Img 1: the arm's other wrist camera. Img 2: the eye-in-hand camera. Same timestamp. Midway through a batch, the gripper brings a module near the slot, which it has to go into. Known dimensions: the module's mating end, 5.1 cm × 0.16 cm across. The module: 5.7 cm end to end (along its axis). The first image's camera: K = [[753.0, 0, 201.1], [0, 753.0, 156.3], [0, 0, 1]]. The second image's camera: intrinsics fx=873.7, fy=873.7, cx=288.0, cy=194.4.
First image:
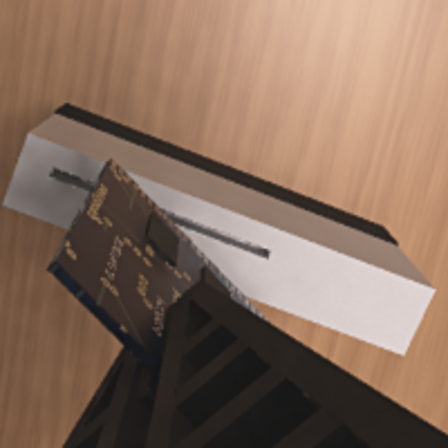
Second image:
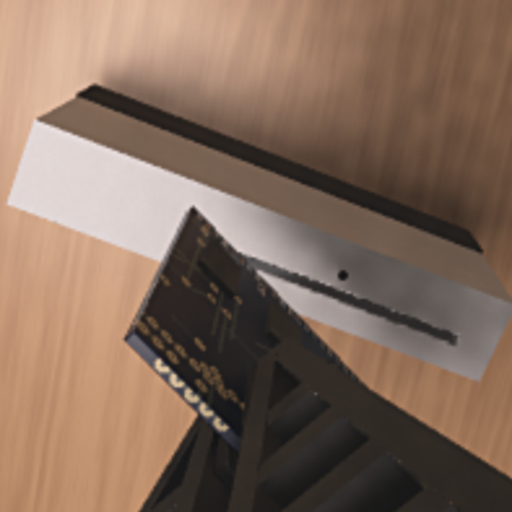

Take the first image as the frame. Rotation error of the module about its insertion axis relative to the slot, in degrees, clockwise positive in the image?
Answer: +26
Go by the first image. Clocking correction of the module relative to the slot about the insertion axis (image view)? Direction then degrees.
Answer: CCW 26 deg
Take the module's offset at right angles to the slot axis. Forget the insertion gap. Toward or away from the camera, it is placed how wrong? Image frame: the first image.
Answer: Too far away from the camera
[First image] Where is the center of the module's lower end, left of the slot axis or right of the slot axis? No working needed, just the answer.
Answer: right
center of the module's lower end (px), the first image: (197, 252)
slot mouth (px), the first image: (161, 214)
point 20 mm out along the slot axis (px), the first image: (157, 241)
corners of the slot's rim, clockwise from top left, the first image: (54, 168), (269, 251), (266, 259), (51, 177)
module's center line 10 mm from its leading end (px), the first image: (197, 271)
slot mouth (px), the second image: (334, 294)
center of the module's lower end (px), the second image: (292, 315)
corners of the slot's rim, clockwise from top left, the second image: (212, 242), (457, 335), (453, 344), (208, 251)
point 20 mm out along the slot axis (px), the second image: (339, 335)
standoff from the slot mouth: 18.1 mm
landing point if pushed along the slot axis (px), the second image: (293, 279)
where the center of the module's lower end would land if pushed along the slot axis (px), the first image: (197, 227)
